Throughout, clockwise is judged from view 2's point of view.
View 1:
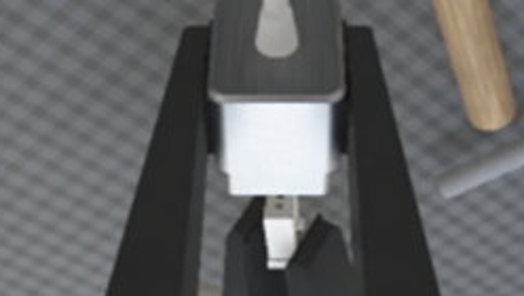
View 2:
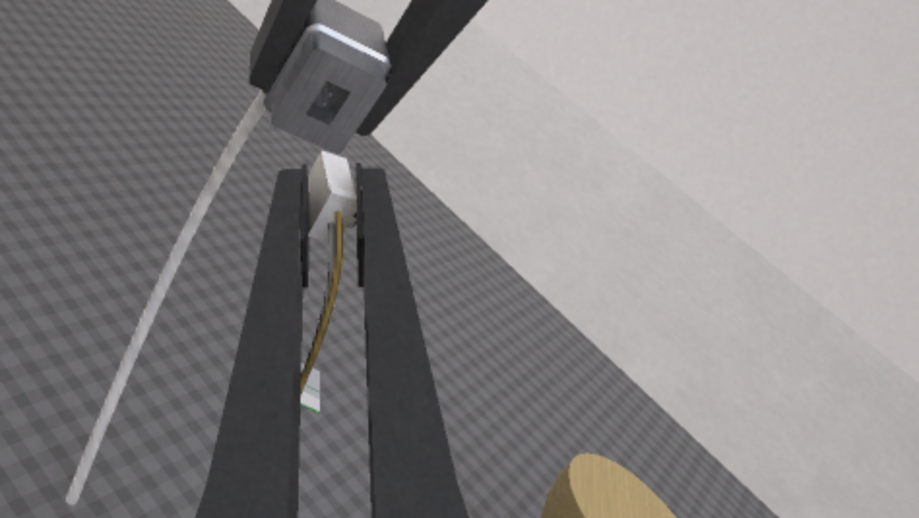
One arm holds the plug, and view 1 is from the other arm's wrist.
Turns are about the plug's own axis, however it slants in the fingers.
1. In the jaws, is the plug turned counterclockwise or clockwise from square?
Clockwise
